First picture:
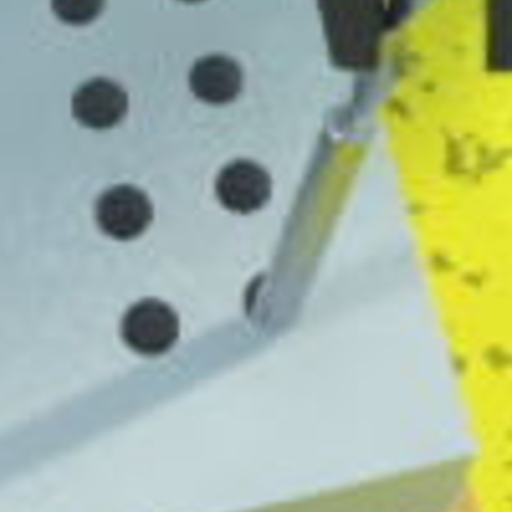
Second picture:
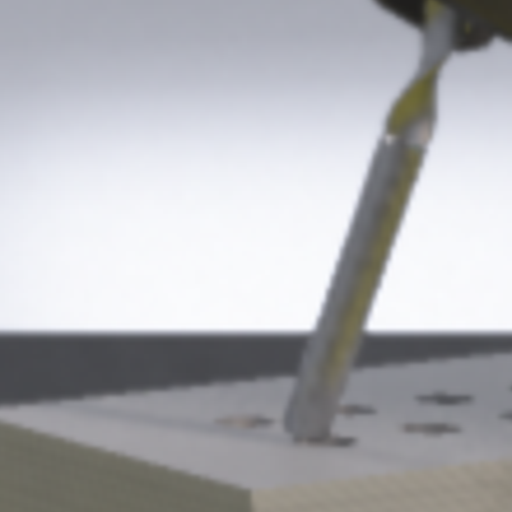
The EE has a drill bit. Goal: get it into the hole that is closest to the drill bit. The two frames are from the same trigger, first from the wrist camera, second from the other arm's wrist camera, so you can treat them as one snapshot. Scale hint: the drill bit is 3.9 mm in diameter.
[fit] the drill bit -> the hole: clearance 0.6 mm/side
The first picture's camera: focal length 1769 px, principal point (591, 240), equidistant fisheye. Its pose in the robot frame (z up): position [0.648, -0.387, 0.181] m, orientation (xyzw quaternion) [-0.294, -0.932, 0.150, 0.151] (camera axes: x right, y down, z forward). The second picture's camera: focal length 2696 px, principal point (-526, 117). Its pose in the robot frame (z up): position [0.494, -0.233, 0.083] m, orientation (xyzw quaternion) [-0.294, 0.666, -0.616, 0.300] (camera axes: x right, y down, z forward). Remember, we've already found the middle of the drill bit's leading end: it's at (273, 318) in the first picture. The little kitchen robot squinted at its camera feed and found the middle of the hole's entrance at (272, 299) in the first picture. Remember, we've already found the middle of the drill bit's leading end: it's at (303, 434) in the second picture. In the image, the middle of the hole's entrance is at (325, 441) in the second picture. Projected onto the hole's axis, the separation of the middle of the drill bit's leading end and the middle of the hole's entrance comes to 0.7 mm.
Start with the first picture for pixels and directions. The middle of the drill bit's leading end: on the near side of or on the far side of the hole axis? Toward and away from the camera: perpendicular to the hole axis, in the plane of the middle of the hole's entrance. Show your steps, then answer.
The first picture: leading end at (273, 318), hole at (272, 299)
The second picture: leading end at (303, 434), hole at (325, 441)
Let g be the gap along the axis, d the offset away from the first picture's camera, and s the offset to the right in the first picture
s ≈ 0.2 mm
In the first picture it looks -1.6 mm out along the axis: 0.34 g + 0.94 d = -1.6
In the second picture it looks 0.5 mm out along the axis: 0.98 g + 0.06 d - 0.17 s = 0.5
Solving: g = 0.7 mm, d = -1.9 mm
So: Near side
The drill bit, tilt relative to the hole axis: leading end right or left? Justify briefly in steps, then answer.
Leading end at (273, 318)
30 mm back along its center line: (368, 80)
If it were straight, that would be at (285, 171)
The difference has a component of 77.0 px right
At about 14.47 px/mm, that's 77.0 / 14.47 = 5.3 mm
Its top leans asin(5.3 / 30) = 10° that way, so its leading end points left
So: Left
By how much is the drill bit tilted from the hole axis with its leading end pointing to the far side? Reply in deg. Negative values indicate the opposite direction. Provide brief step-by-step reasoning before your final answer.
Leading end at (273, 318)
30 mm back along its center line: (368, 80)
If it were straight, that would be at (285, 171)
The difference has a component of 108.1 px to the far side
At about 13.1 px/mm, that's 108.1 / 13.1 = 8.3 mm
Its top leans asin(8.3 / 30) = 16° that way, so its leading end points to the near side
So: -16
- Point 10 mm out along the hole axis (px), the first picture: (275, 256)
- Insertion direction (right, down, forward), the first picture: [-0.19, 0.37, 0.91]
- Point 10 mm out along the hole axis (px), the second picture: (323, 319)
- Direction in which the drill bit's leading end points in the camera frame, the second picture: [-0.25, 0.94, 0.22]
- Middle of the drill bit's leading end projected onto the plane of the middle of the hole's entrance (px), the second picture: (303, 442)
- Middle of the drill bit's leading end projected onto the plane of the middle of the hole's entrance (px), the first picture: (272, 320)
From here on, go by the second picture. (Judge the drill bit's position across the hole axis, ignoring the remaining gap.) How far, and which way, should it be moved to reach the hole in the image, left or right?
1.7 mm right
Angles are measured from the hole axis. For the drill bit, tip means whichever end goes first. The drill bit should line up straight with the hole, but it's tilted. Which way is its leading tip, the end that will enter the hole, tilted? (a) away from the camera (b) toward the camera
a
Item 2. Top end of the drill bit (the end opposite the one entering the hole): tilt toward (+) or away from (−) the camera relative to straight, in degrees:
4°
